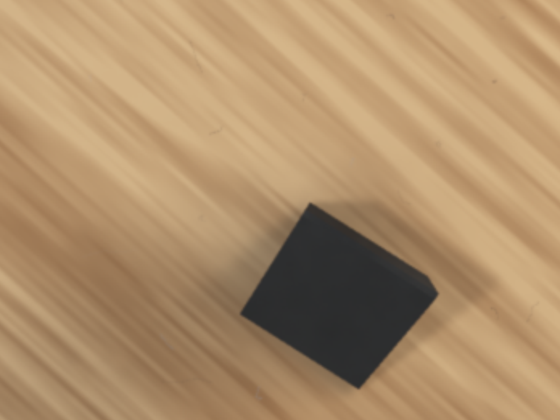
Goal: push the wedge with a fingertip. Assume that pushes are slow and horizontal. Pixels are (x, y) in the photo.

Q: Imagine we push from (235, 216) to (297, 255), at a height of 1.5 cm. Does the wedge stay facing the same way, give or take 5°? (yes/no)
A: yes
